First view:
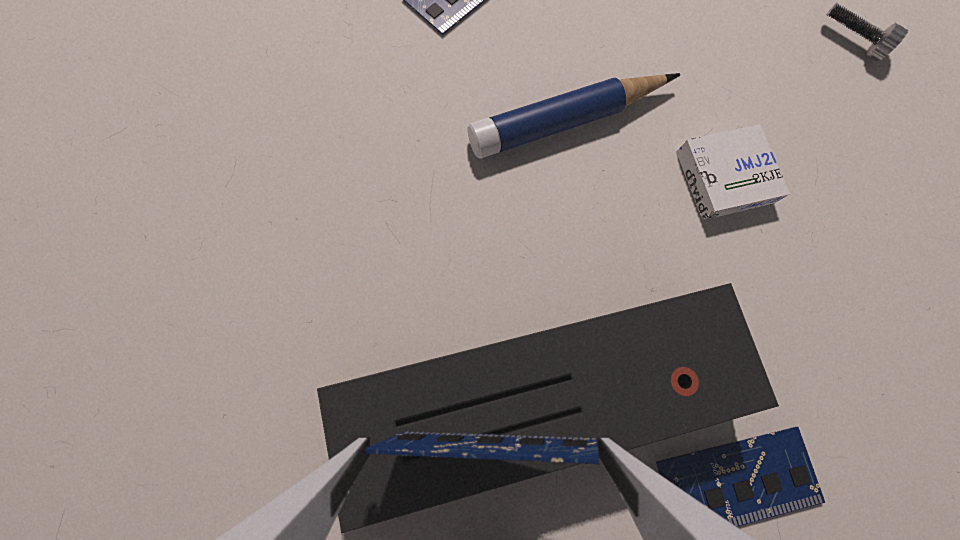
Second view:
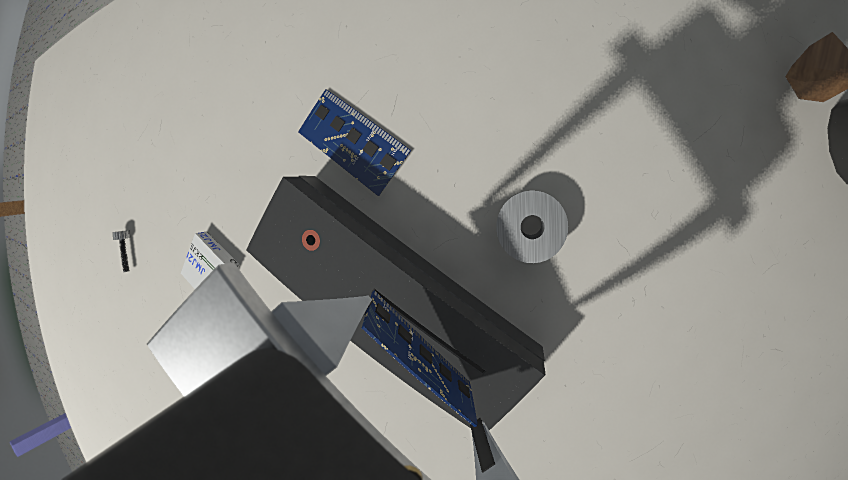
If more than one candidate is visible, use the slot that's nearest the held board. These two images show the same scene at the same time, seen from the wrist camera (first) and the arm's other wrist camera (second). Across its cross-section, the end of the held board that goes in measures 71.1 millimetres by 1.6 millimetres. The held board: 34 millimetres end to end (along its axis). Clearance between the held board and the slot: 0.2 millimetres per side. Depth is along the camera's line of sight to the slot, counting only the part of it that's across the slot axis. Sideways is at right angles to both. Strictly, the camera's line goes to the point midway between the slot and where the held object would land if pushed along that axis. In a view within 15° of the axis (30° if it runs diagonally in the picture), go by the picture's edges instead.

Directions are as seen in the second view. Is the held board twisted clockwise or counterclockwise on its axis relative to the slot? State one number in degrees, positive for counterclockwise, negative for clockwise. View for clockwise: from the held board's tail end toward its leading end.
-15
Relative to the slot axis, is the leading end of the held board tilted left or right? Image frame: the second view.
Left
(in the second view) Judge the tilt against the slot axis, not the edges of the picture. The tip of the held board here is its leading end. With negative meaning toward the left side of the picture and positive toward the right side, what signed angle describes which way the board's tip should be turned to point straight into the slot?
+16°
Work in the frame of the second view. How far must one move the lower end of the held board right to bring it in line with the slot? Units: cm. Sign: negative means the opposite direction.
-0.01
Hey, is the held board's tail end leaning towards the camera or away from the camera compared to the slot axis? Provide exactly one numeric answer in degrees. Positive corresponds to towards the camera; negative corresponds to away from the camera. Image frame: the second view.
-1
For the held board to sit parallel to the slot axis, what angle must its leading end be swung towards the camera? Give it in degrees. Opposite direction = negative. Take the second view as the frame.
-1
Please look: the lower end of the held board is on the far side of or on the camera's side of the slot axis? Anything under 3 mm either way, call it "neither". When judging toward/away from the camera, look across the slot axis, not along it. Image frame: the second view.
neither
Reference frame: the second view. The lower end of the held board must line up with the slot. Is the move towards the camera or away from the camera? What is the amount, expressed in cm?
0.01 cm away
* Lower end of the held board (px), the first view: [496, 436]
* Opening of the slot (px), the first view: [494, 434]
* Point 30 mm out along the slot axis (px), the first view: [501, 441]
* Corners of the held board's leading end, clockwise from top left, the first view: [407, 431], [592, 437], [592, 442], [407, 436]
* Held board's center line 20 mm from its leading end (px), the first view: [485, 447]
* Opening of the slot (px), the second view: [428, 332]
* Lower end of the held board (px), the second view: [424, 340]
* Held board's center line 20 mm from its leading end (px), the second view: [424, 364]
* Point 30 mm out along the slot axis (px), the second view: [413, 357]
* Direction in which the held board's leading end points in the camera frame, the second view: [0.00, -0.27, 0.96]
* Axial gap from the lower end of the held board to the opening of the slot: 1.07 cm
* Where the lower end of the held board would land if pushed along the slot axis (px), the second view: [428, 332]
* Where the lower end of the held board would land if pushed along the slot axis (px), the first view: [494, 434]
